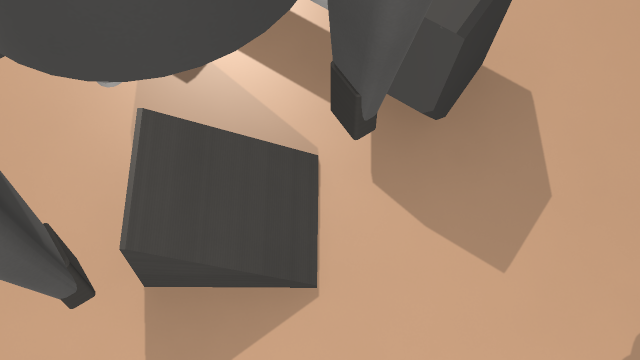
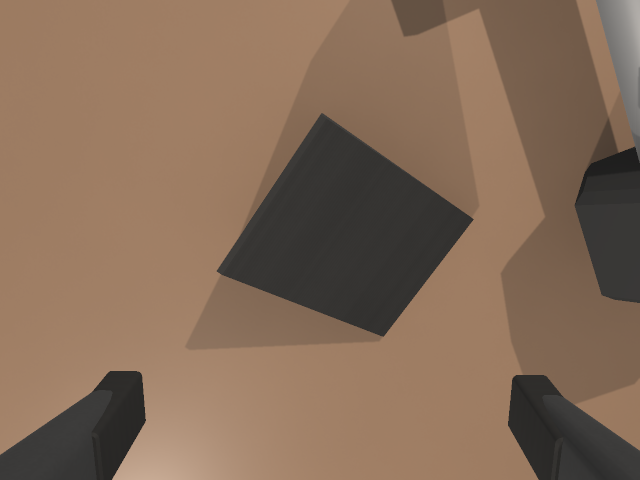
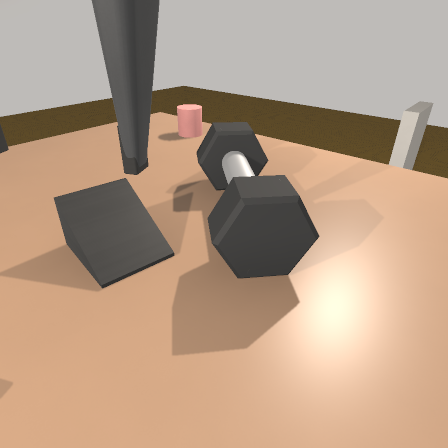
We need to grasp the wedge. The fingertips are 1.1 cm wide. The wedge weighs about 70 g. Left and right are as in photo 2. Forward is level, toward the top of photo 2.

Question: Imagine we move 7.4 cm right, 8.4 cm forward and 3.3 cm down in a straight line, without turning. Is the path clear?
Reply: No.
